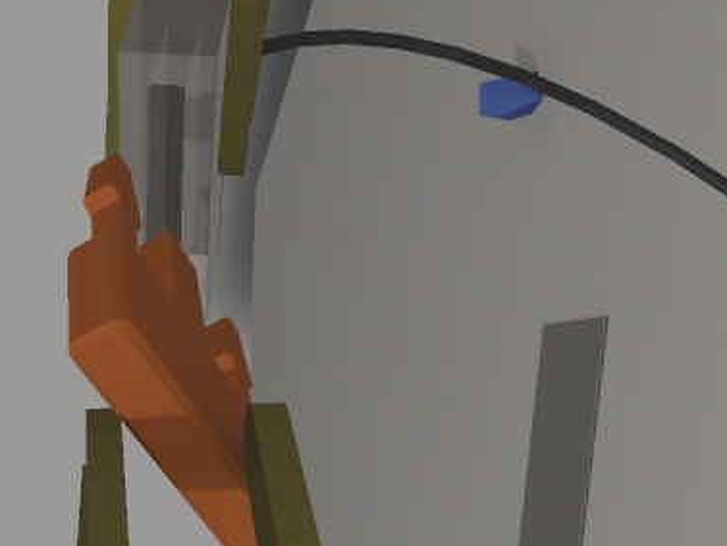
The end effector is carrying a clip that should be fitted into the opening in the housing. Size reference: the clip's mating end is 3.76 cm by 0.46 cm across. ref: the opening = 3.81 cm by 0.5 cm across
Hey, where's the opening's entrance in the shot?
[164, 209]
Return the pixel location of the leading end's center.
[167, 256]
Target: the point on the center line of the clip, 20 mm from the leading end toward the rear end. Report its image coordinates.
[178, 345]
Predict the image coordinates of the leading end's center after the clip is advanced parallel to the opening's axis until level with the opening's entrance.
[179, 203]
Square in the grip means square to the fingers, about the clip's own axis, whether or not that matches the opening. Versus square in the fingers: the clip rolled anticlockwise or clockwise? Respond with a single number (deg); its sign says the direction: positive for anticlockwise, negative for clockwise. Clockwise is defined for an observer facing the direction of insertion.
+31
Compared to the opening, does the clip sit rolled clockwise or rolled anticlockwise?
Anticlockwise
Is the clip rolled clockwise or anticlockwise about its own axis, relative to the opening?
Anticlockwise
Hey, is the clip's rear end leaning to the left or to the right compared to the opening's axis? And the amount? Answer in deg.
11° right
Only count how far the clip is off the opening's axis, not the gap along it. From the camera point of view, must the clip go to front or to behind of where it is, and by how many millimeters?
To behind, 1.5 mm
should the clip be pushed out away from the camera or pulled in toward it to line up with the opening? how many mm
pushed out away from the camera, 1.5 mm
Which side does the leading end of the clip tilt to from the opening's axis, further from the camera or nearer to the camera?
Further
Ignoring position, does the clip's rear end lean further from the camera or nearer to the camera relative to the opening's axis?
Nearer
